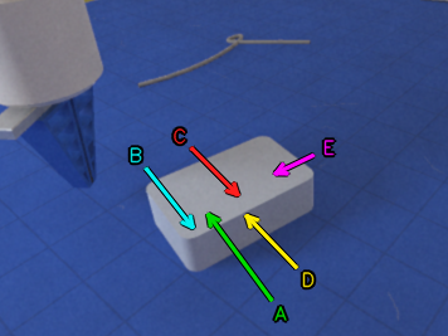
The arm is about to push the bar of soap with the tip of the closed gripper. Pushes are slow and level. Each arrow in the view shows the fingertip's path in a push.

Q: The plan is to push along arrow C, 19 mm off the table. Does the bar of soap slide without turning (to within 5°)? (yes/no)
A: yes
